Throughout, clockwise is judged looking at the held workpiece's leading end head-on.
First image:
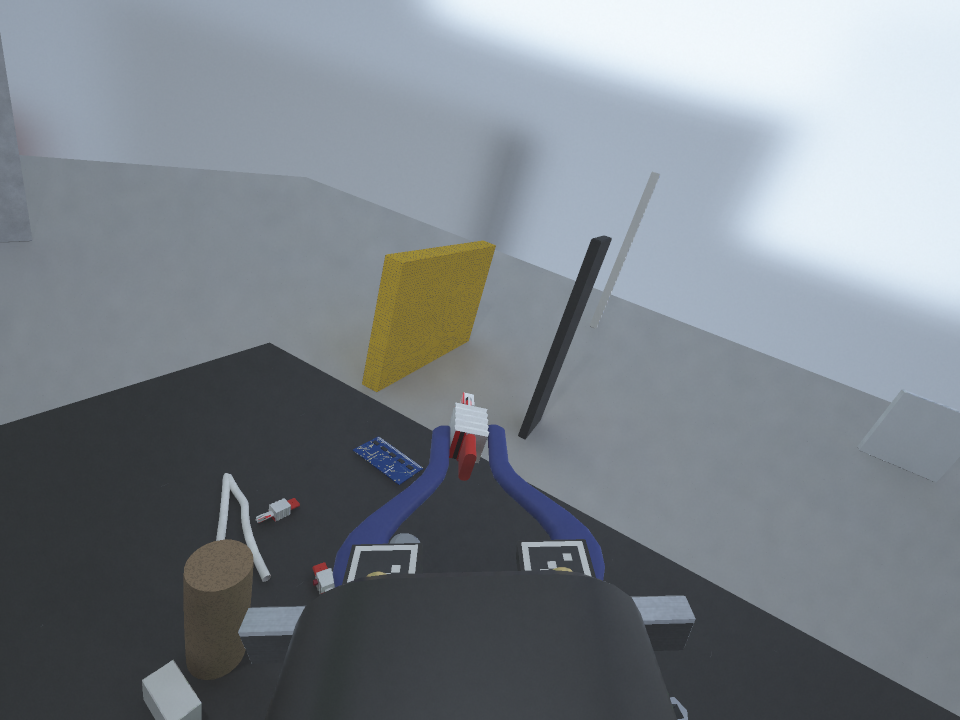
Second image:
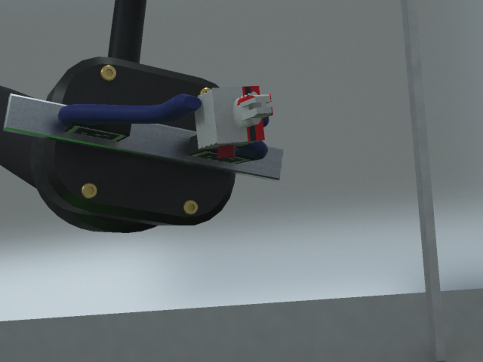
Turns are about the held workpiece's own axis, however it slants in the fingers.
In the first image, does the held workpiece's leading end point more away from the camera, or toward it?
Away
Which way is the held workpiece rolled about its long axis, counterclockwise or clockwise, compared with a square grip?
Counterclockwise
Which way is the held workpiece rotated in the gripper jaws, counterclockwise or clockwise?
Counterclockwise
